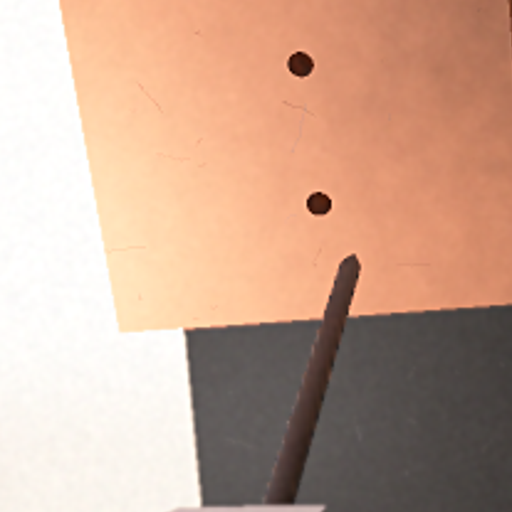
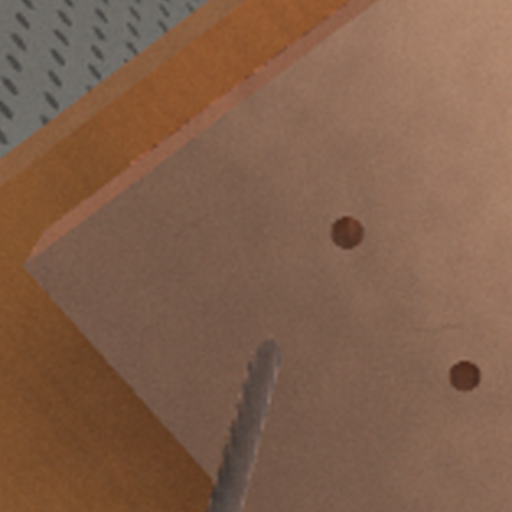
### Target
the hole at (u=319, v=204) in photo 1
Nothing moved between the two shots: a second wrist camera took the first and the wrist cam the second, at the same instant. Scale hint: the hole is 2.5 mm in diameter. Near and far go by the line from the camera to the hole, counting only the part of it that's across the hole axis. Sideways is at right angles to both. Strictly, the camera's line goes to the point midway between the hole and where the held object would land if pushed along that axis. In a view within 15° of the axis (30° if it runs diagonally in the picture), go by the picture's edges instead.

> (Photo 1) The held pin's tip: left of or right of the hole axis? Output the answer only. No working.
right
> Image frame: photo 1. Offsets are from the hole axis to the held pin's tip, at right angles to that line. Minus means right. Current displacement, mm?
-5 mm
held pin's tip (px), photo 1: x=353, y=254
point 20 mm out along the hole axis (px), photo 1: x=283, y=286
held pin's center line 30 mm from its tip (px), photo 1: x=302, y=425
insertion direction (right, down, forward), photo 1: [-0.02, -0.29, 0.96]
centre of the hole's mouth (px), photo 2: x=347, y=233
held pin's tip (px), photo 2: x=272, y=337
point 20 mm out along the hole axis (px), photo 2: x=328, y=341
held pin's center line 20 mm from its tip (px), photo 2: x=233, y=476
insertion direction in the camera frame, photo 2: [-0.04, -0.30, 0.95]
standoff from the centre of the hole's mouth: 0.013 m
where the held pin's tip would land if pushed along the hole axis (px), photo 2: x=289, y=267
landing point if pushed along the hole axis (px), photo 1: x=370, y=204
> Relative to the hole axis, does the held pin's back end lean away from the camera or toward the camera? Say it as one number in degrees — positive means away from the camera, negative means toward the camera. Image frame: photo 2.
0
